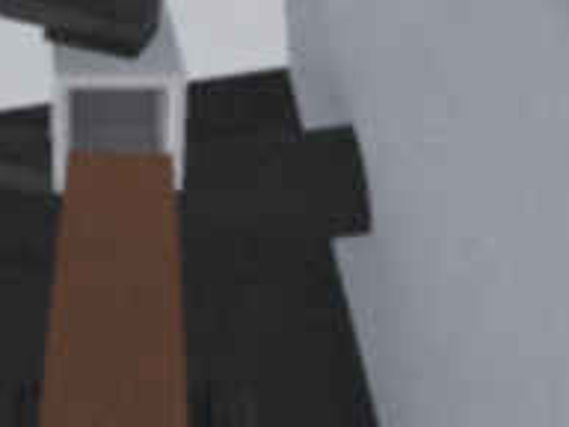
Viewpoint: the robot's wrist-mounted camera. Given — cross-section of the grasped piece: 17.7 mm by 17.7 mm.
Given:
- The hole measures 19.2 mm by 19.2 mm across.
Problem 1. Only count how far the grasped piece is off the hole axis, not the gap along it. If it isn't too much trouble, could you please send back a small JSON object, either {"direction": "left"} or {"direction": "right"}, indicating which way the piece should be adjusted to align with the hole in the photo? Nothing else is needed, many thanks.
{"direction": "right"}

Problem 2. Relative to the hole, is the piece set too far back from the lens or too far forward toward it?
Too far forward toward the lens, 4.7 mm.

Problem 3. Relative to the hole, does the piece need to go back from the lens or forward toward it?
Back from the lens, 4.7 mm.

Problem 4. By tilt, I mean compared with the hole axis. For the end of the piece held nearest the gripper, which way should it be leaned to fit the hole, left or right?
right

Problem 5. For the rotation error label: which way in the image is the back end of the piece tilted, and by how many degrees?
Left, 4.3°
